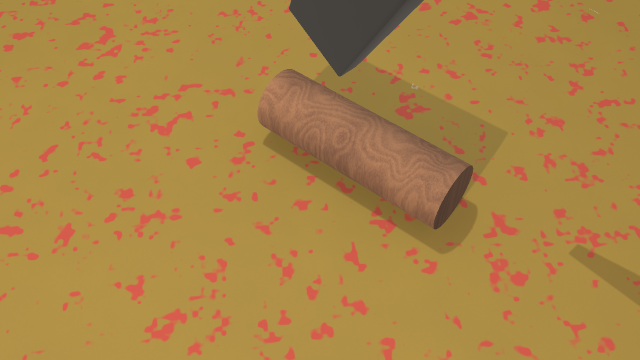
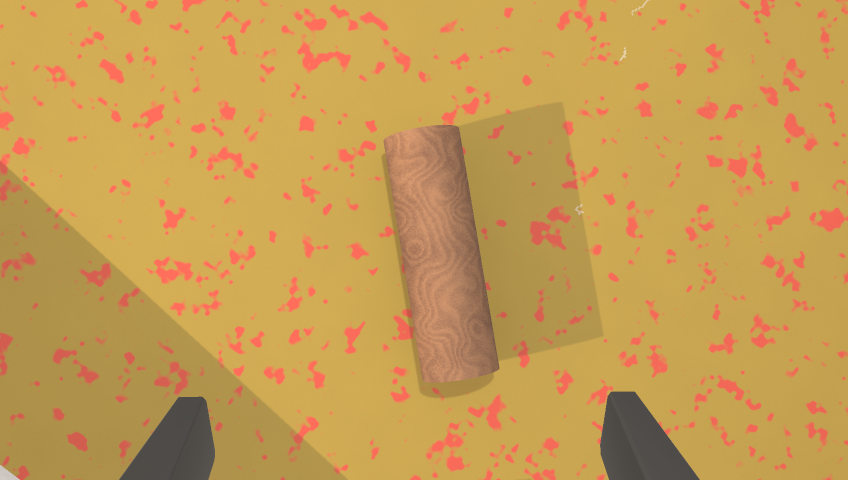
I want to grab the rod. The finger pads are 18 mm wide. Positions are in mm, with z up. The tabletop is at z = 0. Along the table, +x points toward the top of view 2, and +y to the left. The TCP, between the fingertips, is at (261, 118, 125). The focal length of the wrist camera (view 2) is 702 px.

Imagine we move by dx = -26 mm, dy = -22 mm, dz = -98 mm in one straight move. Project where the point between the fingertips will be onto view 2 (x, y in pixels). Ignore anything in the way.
(471, 438)

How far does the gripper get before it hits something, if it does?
All the way

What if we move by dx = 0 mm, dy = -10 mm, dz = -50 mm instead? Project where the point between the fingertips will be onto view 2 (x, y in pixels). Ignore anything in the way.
(443, 386)

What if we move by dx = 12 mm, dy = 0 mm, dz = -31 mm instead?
(408, 352)
